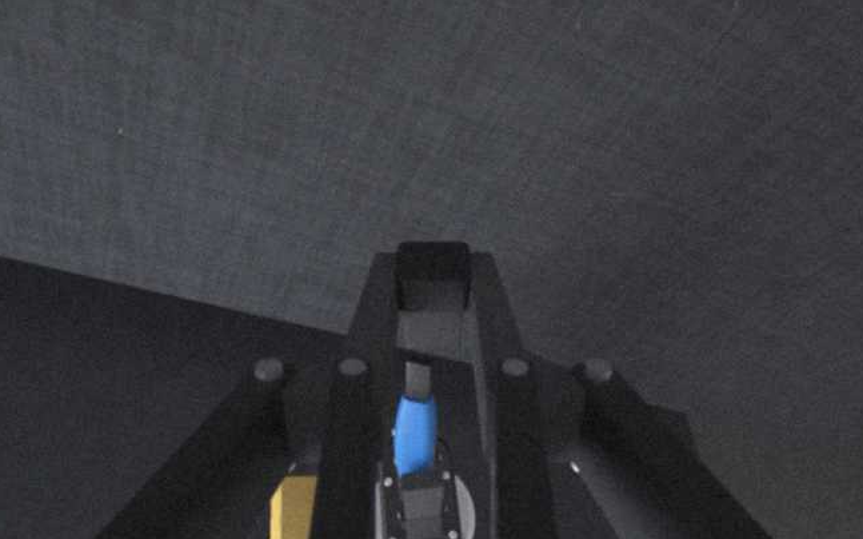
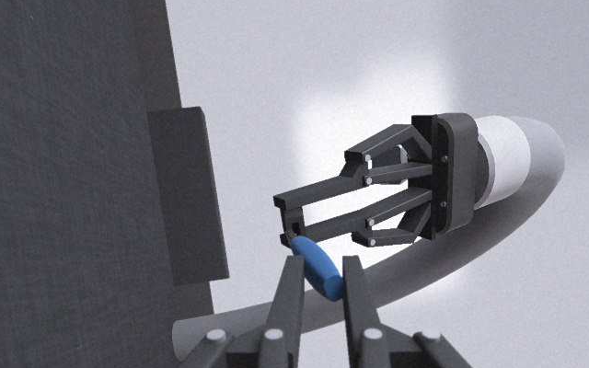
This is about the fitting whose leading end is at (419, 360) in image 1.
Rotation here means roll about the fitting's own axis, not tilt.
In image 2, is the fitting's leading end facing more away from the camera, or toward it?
Away

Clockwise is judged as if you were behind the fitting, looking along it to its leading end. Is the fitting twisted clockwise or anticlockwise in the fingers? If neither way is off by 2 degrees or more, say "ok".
Anticlockwise

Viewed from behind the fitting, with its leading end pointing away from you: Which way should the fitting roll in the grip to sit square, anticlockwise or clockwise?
Clockwise

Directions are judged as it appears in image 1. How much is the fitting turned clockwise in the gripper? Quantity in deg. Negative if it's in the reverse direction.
19
